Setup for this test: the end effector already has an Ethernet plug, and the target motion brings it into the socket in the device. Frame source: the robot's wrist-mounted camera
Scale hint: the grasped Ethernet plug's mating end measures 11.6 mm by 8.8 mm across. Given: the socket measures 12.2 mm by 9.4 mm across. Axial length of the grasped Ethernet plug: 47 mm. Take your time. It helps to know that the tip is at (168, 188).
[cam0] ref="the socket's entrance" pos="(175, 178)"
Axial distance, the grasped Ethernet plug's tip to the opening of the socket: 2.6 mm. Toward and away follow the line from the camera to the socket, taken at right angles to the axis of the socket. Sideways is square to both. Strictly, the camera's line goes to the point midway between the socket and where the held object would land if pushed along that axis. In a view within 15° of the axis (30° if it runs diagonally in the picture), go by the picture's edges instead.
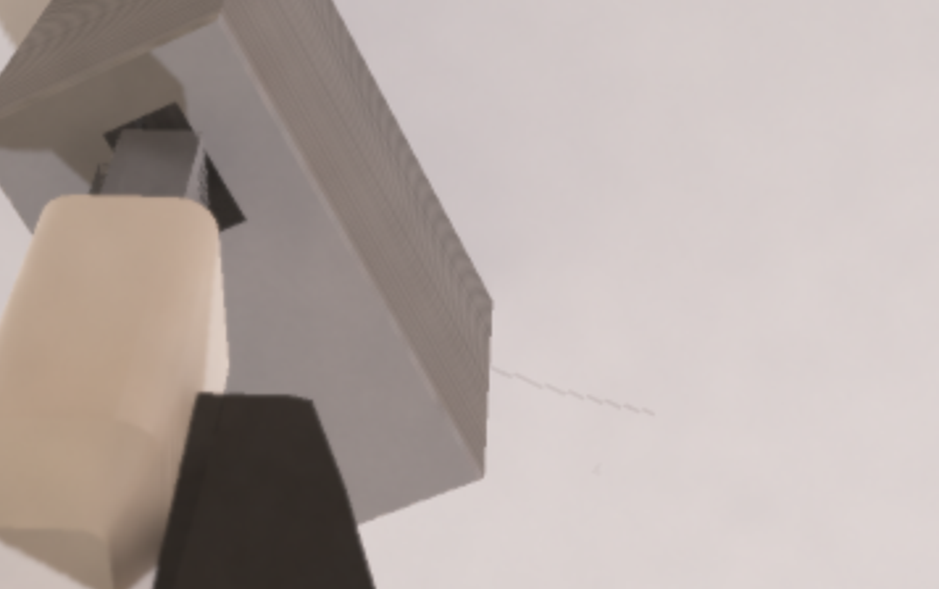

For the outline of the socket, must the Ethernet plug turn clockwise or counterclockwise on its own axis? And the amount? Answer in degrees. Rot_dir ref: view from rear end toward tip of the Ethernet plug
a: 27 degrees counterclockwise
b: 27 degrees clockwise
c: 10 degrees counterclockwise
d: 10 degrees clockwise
a

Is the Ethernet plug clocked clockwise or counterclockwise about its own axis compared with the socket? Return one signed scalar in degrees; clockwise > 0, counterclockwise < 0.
27

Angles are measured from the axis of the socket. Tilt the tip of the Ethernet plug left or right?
Right

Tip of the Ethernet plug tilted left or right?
Left

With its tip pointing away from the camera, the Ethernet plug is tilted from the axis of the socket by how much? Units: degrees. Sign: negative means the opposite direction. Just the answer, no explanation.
-6

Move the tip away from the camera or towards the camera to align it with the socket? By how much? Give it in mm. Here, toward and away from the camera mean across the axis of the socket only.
away, 0.2 mm

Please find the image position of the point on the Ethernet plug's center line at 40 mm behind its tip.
(73, 513)

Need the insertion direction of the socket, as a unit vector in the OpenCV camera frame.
[0.03, -0.50, 0.87]

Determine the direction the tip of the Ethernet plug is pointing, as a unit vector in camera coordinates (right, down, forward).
[0.01, -0.59, 0.81]

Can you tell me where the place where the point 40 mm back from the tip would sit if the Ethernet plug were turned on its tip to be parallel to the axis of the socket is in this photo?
(56, 458)

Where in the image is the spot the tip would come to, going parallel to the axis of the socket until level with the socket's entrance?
(174, 175)

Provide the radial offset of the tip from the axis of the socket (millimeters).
0.3 mm
